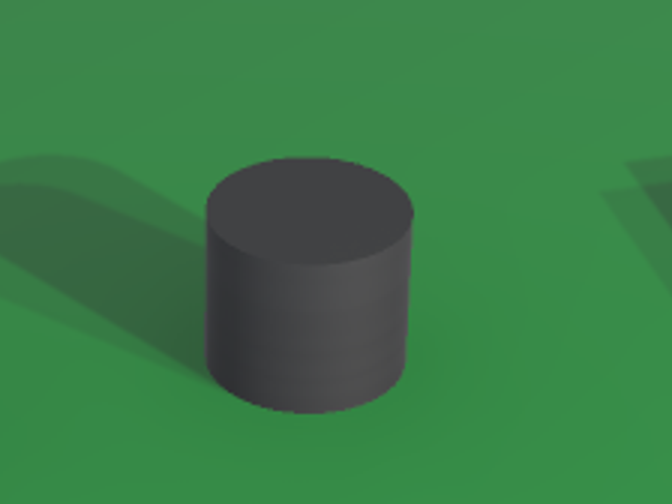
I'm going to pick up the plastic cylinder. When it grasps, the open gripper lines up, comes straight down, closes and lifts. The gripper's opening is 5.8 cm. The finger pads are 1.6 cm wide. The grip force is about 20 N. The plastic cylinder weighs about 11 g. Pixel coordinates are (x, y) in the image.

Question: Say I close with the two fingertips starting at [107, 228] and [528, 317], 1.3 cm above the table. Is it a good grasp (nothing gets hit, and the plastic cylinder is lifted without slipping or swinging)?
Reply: Yes.
